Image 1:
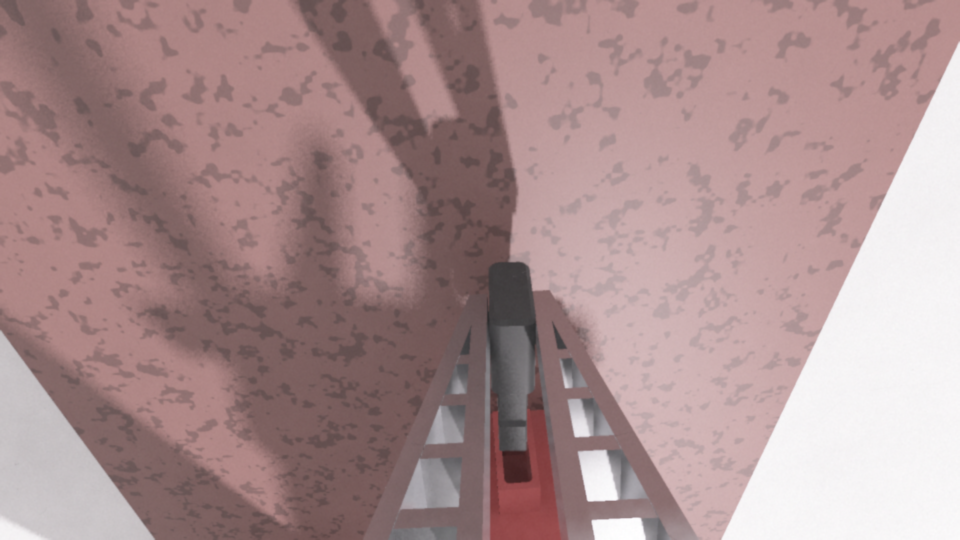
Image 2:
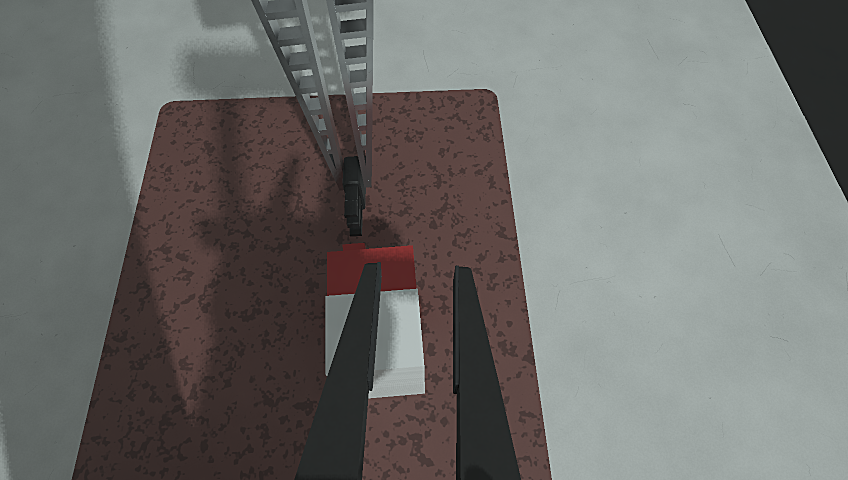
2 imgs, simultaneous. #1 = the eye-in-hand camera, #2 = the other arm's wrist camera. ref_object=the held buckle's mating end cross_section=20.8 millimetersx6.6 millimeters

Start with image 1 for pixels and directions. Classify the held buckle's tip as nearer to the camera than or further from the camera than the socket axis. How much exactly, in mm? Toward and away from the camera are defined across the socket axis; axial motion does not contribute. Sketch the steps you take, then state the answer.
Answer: Image 1: tip at [511, 421], socket at [515, 447]
Image 2: tip at [353, 225], socket at [356, 254]
Let g be the gap along the axis, d the offset away from image 1's camera, and s the offset to the right in image 1
s ≈ -0.7 mm
In image 1 it looks 6.2 mm out along the axis: 0.56 g + 0.83 d = 6.2
In image 2 it looks 15.5 mm out along the axis: 0.89 g - 0.45 d + 0.07 s = 15.5
Solving: g = 15.8 mm, d = -3.2 mm
So: Nearer, 3.2 mm
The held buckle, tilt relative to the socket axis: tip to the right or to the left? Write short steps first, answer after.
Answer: Tip at [511, 421]
30 mm back along its center line: [510, 326]
If it were straight, that would be at [507, 338]
The difference has a component of 3.7 px to the right
At about 4.47 px/mm, that's 3.7 / 4.47 = 0.8 mm
Its back end leans asin(0.8 / 30) = 2° that way, so its tip points to the left
So: Left
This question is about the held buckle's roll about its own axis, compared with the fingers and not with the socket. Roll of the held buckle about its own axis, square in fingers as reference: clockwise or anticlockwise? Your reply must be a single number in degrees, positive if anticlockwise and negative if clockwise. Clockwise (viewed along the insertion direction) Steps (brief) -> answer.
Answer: Across its tip, its midline runs from [498, 422] to [524, 421]
Square in the fingers, that would run from [498, 422] to [524, 421]
So it's rolled about 0°
So: 0
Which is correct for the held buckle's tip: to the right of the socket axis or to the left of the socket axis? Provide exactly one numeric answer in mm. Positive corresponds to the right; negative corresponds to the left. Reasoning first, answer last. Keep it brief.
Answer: Tip at [511, 421], socket at [515, 447]
Gap along the axis ≈ 15.8 mm
Pushed straight in, it lands at [512, 457]
Its miss has a component of 2.7 px to the left
Scale that way ≈ 3.68 px/mm
Offset = 2.7 / 3.68 = 0.7 mm
So: -0.7
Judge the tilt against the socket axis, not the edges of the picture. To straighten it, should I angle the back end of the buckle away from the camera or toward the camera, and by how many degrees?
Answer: Toward the camera, 8 degrees
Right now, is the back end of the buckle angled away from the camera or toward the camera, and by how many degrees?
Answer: Away from the camera, 8 degrees
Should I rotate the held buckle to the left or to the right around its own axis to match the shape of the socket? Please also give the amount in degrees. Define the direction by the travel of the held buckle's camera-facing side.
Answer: Right, 2°
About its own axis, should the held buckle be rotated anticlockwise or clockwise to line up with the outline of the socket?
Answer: Anticlockwise
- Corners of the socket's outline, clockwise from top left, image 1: [498, 416], [524, 414], [532, 481], [504, 483]
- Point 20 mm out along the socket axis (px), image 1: [513, 400]
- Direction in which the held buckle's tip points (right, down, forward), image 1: [0.03, 0.86, 0.52]
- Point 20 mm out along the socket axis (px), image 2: [355, 222]
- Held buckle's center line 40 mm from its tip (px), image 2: [355, 170]
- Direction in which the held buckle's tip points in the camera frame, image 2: [0.05, 0.81, -0.59]
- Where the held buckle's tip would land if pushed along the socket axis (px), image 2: [353, 252]
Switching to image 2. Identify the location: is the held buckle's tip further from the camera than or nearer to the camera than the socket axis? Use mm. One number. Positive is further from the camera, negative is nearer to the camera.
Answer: -3.1
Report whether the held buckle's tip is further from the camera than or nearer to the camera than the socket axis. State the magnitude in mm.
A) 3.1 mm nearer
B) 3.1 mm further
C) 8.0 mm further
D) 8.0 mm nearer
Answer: A
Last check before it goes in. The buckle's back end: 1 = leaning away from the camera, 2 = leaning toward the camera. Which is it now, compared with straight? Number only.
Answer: 1
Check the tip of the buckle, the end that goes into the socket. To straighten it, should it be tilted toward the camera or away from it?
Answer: Away from it
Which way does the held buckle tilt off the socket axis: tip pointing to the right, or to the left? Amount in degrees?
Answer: Left, 3°
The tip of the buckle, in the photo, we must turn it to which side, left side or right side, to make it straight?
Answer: right
